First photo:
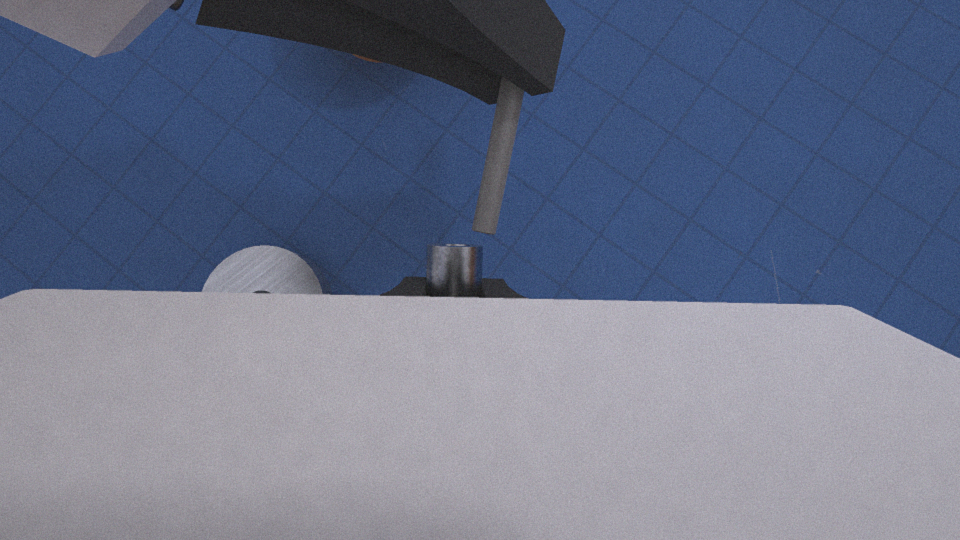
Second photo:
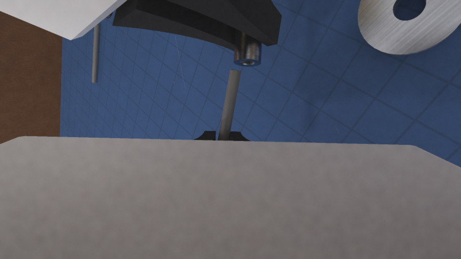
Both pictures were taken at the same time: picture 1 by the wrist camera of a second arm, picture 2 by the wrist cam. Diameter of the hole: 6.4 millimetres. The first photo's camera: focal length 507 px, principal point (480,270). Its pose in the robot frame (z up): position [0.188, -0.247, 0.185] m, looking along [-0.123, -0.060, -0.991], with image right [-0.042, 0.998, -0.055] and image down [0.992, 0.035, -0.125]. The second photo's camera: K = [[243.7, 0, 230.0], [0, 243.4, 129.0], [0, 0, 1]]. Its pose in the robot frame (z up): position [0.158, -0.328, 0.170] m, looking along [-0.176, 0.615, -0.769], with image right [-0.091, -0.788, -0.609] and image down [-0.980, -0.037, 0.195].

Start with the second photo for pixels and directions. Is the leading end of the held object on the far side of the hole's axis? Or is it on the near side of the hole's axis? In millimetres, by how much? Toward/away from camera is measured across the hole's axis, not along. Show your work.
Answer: The second photo: tip at (235,70), hole at (247,62)
The first photo: tip at (483,232), hole at (455,245)
Let g be the gap along the axis, d the offset away from the second photo's camera, and s the offset to the right in the second photo
s ≈ -5.5 mm
In the second photo it looks 4.0 mm out along the axis: 0.96 g + 0.27 d + 0.01 s = 4.0
In the first photo it looks 6.6 mm across the axis (right is positive): 0.68 d - 0.74 s = 6.6
Solving: g = 3.2 mm, d = 3.7 mm
Answer: Far side, 3.7 mm

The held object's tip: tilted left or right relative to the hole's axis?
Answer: Right

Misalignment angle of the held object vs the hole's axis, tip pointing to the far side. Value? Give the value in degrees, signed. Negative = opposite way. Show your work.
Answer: If it were straight, the held object would be seen about 76° from end-on
It's seen about 82° from end-on
Its back end leans 82 - 76 = 6° to the far side, so its tip points to the near side
Answer: -6
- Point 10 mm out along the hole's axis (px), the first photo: (456,202)
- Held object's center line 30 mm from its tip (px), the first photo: (509,103)
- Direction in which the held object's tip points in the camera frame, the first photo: [-0.20, 0.97, 0.11]
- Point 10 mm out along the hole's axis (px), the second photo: (246,83)
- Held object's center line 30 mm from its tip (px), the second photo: (225,128)
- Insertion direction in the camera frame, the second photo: [0.05, -1.00, 0.01]
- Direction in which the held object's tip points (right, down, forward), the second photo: [0.18, -0.98, -0.11]
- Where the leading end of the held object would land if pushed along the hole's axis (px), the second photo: (236,64)
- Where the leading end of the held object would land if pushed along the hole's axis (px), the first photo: (482,246)

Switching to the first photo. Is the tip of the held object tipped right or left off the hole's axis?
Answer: Left

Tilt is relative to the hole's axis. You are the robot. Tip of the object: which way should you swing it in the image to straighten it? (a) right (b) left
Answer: a
